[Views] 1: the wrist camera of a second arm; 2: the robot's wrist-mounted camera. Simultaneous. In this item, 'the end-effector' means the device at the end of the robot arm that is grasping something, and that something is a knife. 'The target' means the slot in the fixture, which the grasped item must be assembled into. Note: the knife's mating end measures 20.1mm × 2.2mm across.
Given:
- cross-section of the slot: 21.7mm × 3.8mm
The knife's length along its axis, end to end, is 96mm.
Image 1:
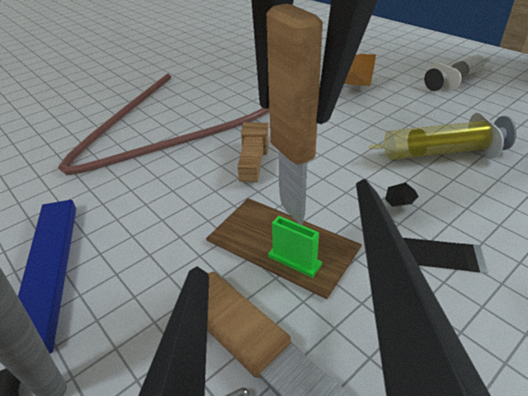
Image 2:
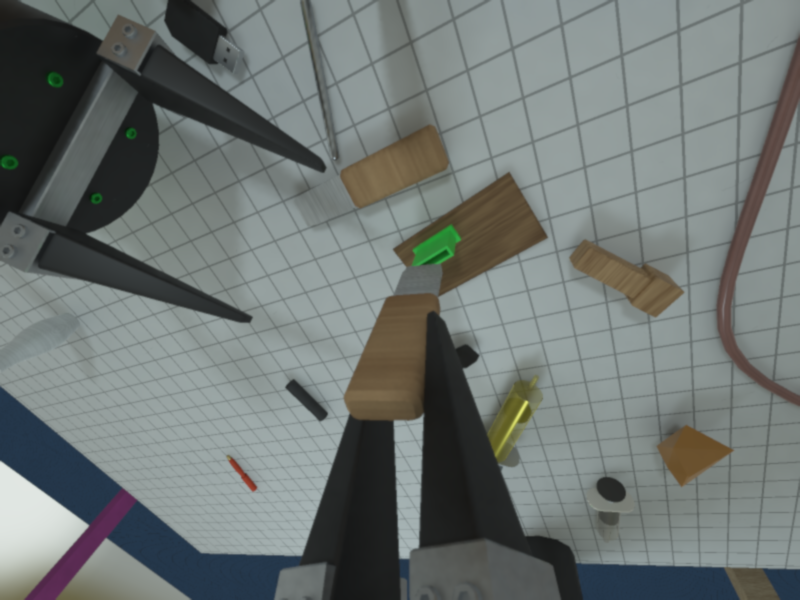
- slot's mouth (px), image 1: (295, 227)
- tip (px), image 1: (291, 214)
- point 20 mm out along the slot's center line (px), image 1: (295, 198)
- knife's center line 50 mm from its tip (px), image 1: (292, 126)
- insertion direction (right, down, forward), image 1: [0.04, 0.77, 0.64]
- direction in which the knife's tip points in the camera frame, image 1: [0.03, 0.77, 0.64]
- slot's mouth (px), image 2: (431, 261)
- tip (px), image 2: (424, 265)
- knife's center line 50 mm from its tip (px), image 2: (407, 320)
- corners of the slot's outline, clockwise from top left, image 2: (414, 268), (446, 248), (450, 254), (418, 273)
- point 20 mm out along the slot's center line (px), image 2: (427, 278)
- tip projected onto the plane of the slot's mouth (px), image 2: (427, 256)
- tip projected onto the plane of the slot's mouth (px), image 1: (291, 232)
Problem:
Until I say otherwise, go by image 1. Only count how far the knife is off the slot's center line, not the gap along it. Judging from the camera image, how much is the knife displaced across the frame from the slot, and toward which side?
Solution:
1.9 mm toward the left
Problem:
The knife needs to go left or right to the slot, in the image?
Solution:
Right
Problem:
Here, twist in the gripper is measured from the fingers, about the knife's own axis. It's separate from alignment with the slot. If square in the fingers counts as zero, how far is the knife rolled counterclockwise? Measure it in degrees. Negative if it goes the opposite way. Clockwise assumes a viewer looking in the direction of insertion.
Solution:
-27
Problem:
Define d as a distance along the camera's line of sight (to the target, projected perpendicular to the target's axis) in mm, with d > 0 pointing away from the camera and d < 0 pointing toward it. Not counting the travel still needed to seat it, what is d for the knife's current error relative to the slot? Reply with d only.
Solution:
-3.6
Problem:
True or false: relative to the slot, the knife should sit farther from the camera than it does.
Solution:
True
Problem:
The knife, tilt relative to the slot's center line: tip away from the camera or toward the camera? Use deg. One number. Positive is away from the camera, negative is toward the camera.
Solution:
0
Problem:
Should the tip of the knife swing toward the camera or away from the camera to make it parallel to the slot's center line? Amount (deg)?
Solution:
0°
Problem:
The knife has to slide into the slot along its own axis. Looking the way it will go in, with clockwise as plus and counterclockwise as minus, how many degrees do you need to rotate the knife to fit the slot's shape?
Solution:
-27°
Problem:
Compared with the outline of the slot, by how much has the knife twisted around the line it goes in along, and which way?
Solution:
Clockwise, 27°.
